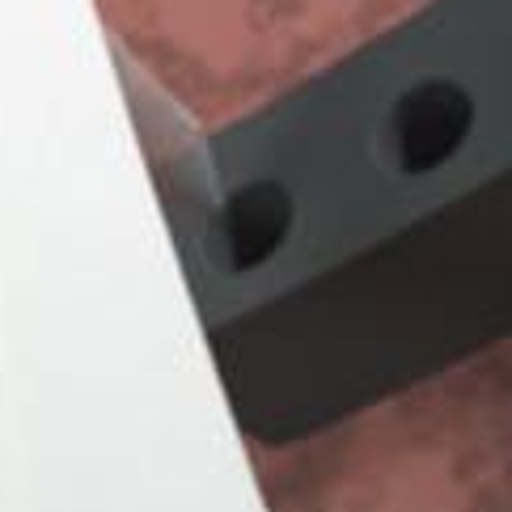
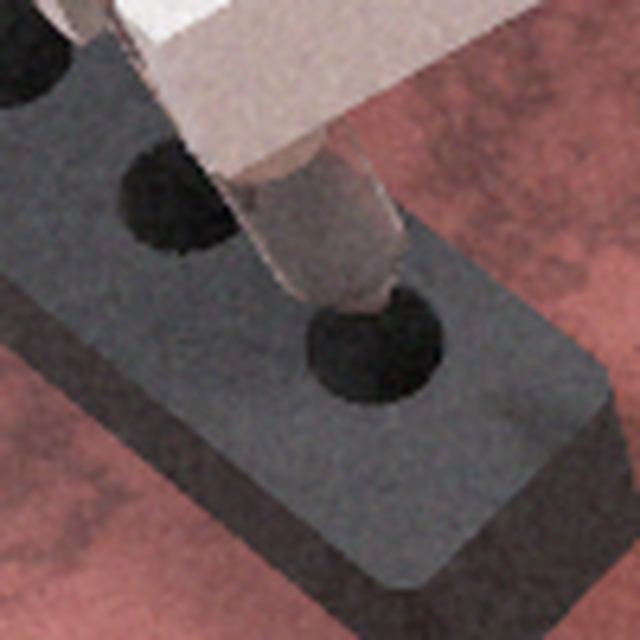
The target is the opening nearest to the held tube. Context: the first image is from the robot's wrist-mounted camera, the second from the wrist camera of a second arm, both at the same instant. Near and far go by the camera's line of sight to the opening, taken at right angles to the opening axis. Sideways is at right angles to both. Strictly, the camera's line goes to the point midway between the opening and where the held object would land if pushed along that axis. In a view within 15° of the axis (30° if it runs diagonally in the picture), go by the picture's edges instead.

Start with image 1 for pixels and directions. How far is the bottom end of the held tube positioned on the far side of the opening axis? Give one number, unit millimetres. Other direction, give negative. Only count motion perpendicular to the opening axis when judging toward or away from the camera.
-1
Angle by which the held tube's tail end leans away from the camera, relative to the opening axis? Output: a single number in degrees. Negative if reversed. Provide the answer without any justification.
2.7
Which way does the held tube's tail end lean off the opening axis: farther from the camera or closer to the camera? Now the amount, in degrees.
farther, 2.7 degrees
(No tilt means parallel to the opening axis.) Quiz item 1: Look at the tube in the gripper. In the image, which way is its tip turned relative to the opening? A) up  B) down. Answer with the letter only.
B
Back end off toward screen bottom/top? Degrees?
Toward screen top, 4.3°
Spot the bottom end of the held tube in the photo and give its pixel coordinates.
(210, 207)
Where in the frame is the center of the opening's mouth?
(244, 226)
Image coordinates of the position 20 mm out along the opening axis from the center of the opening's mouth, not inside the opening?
(136, 142)
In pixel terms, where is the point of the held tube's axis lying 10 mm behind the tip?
(158, 158)
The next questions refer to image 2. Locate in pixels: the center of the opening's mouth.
(376, 342)
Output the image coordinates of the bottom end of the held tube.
(371, 299)
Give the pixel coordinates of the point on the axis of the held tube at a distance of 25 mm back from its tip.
(283, 156)
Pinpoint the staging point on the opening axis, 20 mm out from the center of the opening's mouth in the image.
(330, 229)
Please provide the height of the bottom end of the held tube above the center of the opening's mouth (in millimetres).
7 mm
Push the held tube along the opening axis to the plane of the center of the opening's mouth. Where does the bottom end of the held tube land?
(385, 335)
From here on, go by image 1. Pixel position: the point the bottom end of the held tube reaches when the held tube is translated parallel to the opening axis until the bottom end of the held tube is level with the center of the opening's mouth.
(245, 233)
